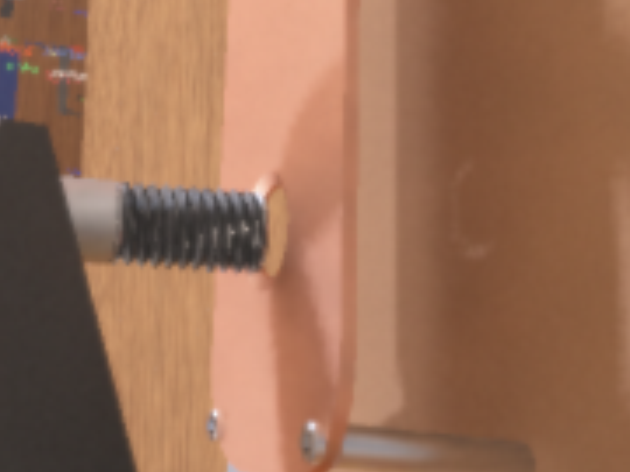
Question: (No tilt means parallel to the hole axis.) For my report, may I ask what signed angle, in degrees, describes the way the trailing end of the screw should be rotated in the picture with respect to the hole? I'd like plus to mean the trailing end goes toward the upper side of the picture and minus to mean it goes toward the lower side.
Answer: +3°

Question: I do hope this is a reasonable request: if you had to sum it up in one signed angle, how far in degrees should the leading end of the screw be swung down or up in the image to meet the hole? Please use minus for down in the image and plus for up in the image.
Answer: -3°
